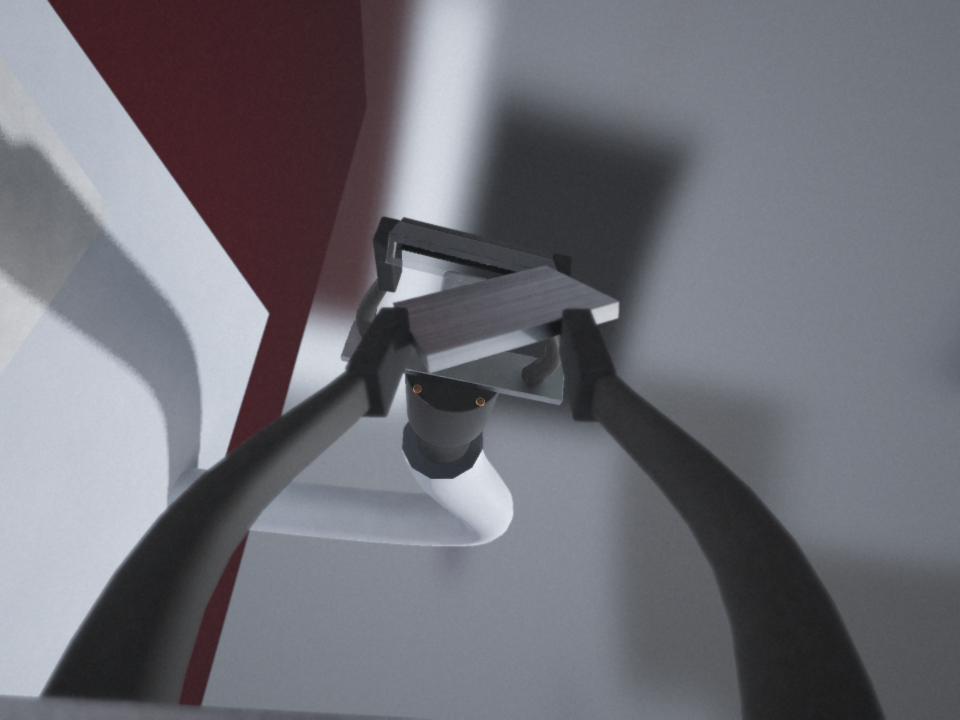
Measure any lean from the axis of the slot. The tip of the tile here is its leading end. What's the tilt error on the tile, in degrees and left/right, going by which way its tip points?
23° left

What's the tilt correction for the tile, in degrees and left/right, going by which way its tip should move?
23° right

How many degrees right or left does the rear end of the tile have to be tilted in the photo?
23° left.

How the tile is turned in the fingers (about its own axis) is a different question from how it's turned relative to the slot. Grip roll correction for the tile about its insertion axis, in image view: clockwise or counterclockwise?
clockwise

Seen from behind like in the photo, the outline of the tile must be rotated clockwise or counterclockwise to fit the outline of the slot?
clockwise

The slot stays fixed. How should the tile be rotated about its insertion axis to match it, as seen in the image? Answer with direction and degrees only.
clockwise 20 degrees

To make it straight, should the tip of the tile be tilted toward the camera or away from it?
The tip should be tilted 9° toward the camera.

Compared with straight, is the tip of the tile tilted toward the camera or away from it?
The tip is tilted 9° away from the camera.

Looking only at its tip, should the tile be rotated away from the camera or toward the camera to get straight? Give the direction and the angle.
Toward the camera, 9°

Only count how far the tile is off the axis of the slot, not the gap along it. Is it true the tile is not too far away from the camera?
No

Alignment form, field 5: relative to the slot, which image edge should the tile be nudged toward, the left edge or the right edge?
Left edge

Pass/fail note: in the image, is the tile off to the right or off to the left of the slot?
Off to the right
